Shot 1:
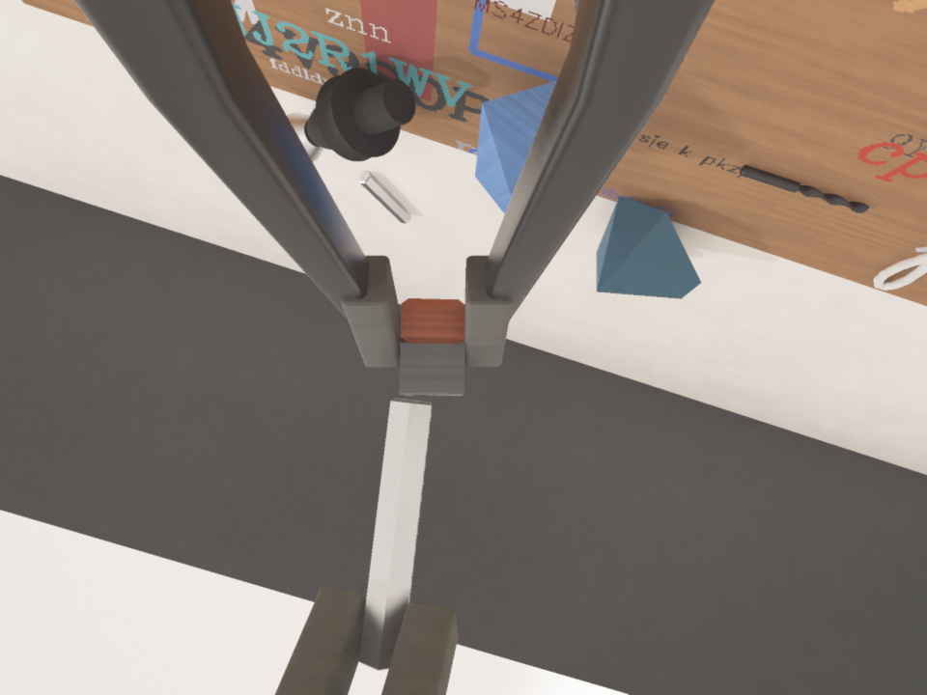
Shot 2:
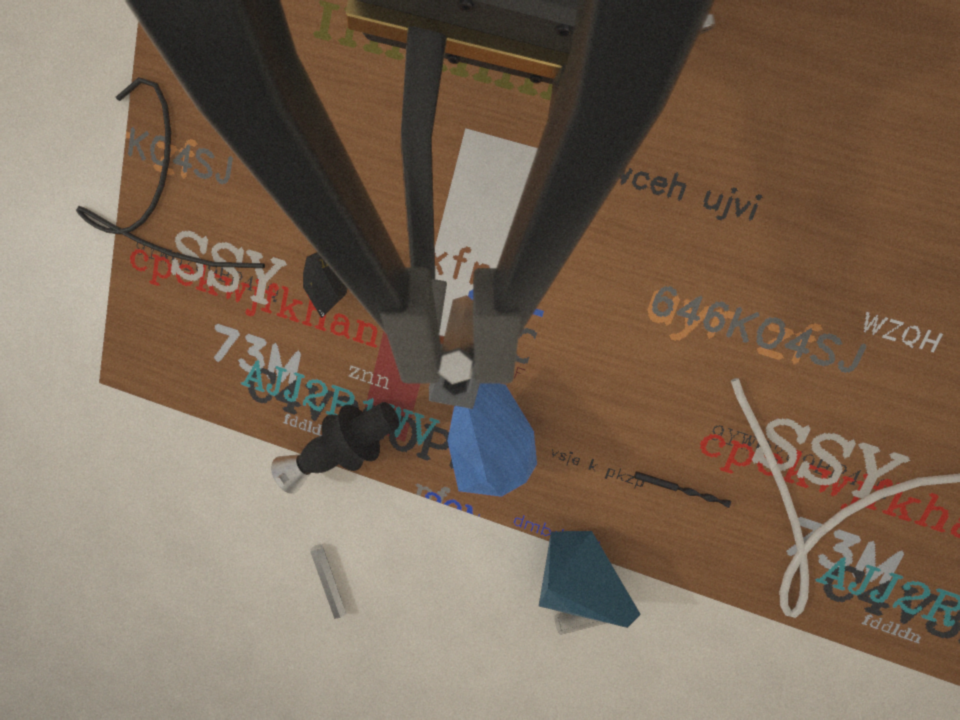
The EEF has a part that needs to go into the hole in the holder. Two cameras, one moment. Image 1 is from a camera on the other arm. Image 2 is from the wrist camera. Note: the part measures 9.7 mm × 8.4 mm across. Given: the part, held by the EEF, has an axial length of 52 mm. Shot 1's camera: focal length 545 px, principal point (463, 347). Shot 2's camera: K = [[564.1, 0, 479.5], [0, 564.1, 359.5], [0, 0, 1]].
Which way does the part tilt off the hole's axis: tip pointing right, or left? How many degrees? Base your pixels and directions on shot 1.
right, 5.5°
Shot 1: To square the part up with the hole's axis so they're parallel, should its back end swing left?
no
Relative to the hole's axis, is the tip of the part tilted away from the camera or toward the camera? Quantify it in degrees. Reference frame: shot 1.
toward, 0.8°
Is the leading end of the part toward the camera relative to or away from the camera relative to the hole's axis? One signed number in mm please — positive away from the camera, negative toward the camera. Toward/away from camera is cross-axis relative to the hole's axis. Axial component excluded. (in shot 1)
-27
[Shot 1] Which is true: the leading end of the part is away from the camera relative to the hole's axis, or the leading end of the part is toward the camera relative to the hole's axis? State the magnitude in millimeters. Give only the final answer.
toward, 27 mm
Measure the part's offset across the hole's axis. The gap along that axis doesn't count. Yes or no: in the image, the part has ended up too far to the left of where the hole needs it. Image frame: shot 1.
Yes
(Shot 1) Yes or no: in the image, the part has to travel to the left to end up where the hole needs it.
No
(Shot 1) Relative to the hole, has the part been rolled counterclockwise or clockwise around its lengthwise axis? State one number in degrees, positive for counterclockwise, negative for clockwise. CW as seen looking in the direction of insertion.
+2.6
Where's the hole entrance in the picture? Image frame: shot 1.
(431, 395)
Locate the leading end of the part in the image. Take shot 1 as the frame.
(412, 400)
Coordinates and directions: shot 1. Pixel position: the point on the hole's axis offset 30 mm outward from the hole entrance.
(429, 513)
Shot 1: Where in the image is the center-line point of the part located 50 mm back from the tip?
(382, 648)
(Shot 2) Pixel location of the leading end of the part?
(464, 308)
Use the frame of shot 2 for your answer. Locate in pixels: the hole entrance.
(456, 383)
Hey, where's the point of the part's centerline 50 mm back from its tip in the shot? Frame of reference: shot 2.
(456, 363)
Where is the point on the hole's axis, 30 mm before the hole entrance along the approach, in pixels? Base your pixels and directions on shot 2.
(461, 423)
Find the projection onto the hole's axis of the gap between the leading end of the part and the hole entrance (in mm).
1 mm
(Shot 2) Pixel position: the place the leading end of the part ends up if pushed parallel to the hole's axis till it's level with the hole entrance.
(463, 307)
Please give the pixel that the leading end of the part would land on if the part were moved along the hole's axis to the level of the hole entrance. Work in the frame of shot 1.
(412, 394)
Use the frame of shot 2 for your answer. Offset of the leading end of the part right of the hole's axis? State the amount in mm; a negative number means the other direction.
+6
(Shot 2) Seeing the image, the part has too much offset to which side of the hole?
The right
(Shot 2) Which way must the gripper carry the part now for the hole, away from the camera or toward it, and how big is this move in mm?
Away from the camera, 27 mm.
